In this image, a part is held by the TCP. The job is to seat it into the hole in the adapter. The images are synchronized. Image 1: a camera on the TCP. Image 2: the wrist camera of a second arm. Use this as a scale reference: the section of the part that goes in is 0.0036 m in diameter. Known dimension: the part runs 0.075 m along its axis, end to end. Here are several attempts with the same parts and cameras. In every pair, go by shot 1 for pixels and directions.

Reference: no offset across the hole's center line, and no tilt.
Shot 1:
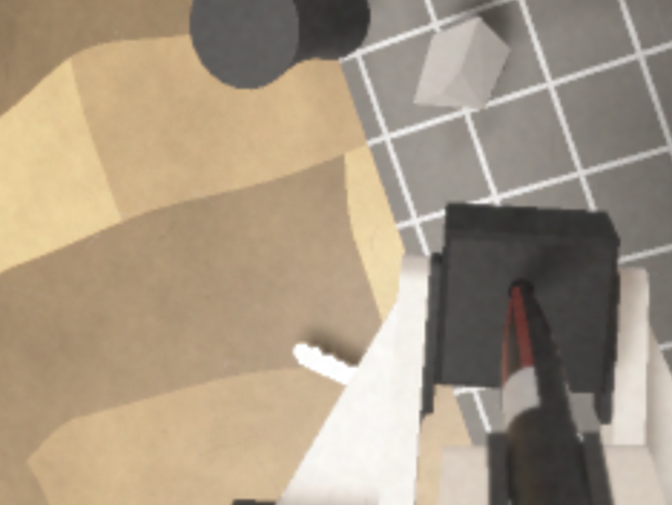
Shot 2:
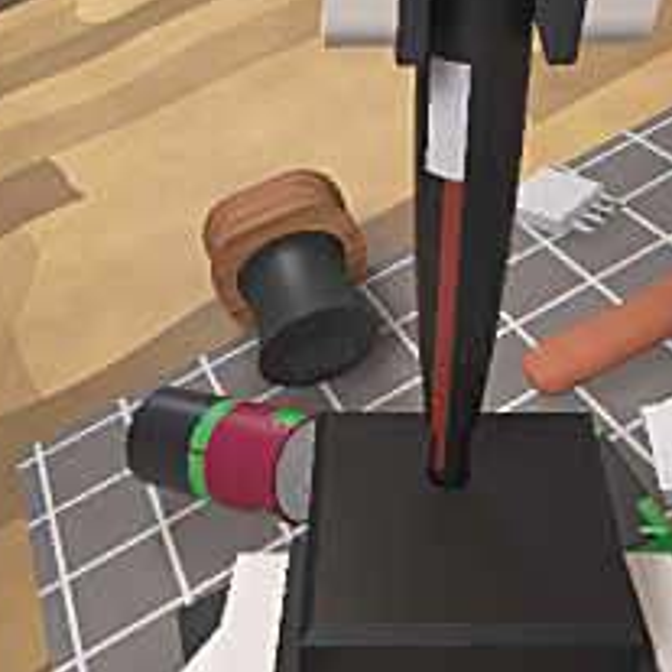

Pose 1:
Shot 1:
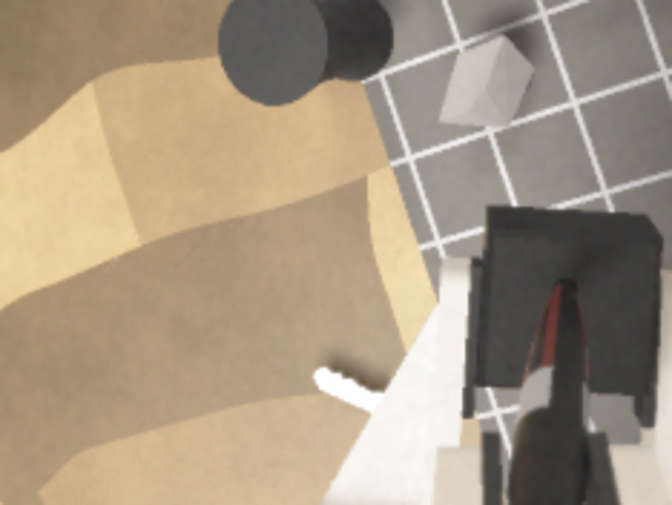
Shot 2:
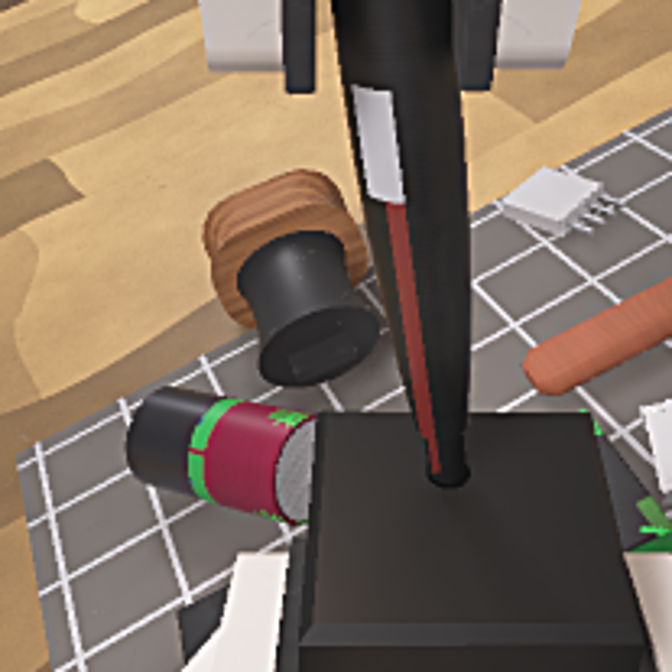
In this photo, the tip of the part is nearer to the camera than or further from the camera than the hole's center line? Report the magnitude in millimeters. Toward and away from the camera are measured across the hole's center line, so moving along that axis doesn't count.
Nearer, 0.1 mm

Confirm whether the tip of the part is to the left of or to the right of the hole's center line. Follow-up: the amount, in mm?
Left, 0.1 mm

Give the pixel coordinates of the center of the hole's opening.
(565, 290)

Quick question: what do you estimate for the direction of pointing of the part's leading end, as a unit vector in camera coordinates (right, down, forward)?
[0.12, -0.17, 0.98]

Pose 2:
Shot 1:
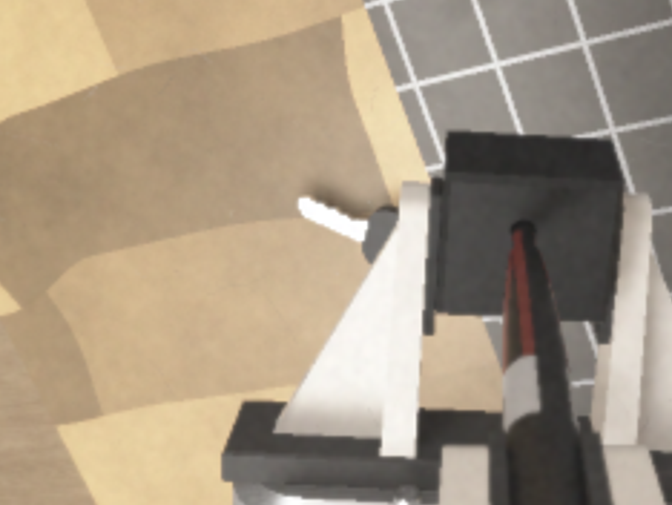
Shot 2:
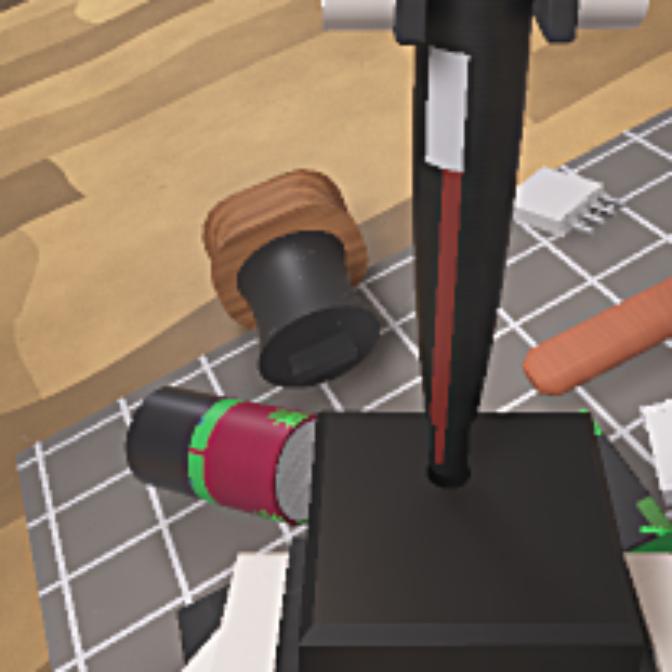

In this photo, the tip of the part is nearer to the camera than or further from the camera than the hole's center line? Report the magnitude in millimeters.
Nearer, 0.1 mm

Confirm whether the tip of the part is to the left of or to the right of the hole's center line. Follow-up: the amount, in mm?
0.0 mm

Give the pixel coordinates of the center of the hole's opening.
(523, 231)

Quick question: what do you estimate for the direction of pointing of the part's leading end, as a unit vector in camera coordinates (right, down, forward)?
[0.00, -0.38, 0.93]
